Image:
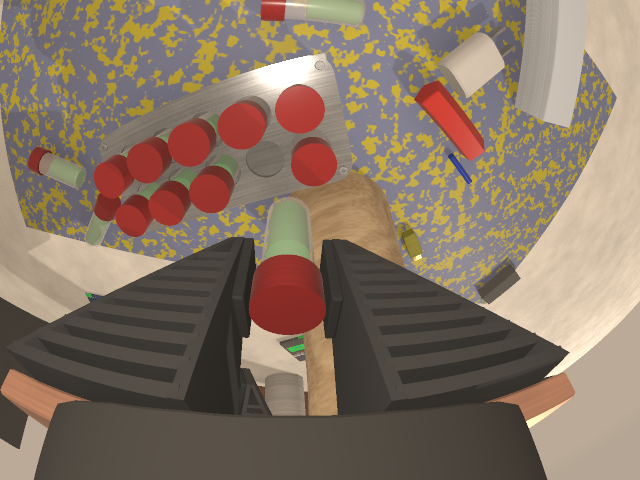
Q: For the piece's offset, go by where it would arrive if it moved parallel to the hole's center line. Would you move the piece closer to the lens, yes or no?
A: Yes
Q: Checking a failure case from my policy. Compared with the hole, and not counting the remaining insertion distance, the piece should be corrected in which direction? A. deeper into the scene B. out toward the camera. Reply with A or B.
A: B
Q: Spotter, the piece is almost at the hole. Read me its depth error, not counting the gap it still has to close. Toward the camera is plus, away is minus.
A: -5.3 mm
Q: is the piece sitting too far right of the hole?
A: yes
